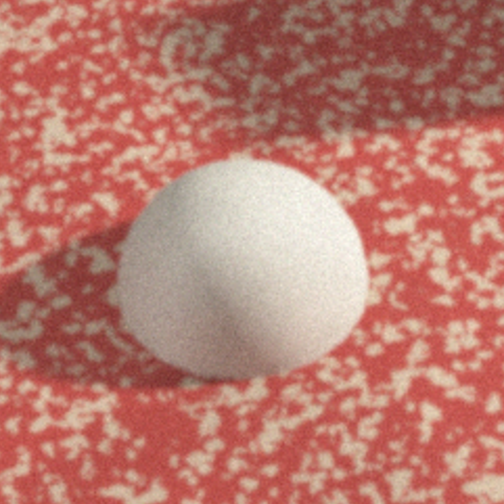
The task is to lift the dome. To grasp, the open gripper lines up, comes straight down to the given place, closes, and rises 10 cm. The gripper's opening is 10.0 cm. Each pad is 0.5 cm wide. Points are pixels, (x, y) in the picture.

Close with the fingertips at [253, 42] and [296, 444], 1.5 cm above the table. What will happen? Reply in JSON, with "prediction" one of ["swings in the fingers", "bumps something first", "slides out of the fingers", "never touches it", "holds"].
{"prediction": "slides out of the fingers"}
